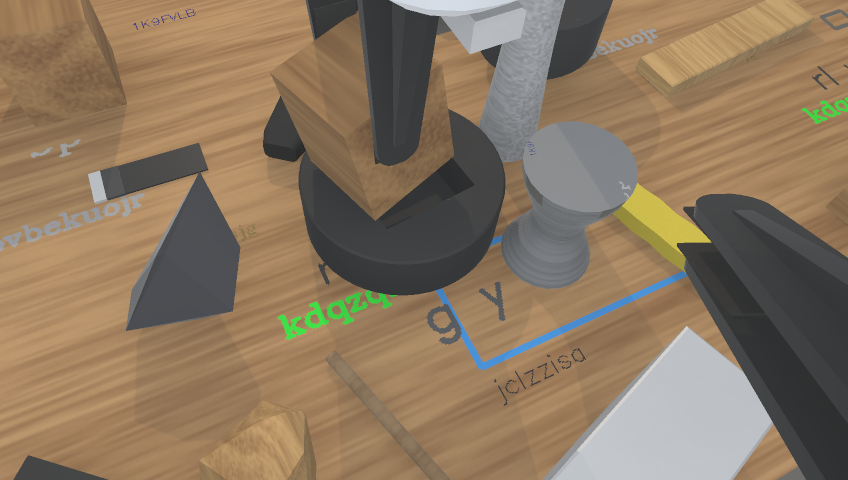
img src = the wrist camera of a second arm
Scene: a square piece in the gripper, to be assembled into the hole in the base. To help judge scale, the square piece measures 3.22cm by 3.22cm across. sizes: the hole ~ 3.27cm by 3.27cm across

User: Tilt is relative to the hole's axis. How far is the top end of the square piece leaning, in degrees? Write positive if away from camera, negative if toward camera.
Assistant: -2°
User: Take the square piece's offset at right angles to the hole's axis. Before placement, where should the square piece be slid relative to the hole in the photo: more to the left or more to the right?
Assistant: It should be slid more to the right.
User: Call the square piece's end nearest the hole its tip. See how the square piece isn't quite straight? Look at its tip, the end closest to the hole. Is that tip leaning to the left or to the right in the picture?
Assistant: Right
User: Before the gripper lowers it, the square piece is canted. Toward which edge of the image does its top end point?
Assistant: Left
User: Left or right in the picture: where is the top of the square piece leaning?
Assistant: Left
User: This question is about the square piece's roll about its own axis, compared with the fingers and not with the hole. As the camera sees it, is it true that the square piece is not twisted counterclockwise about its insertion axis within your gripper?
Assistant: No
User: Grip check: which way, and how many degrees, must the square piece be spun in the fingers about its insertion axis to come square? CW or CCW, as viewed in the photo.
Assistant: CW 15°
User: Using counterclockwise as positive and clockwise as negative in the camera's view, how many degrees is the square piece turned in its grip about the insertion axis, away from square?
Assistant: +15°
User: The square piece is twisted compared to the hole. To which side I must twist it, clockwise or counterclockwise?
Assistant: Clockwise
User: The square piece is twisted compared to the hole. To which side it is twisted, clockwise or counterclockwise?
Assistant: Counterclockwise
